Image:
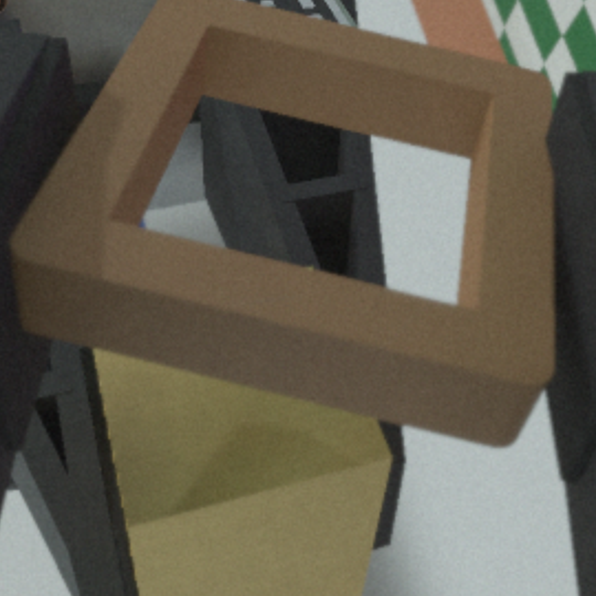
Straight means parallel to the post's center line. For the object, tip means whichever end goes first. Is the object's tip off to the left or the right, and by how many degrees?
The left, 6°

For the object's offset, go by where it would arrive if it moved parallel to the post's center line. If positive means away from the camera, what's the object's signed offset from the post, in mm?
+2.0 mm

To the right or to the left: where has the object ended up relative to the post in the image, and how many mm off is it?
To the right, 6.4 mm

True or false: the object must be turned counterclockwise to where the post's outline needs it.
True

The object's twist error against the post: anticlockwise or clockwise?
The twist error is clockwise.

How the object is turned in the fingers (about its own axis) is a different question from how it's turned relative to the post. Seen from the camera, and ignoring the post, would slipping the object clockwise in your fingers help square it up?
No
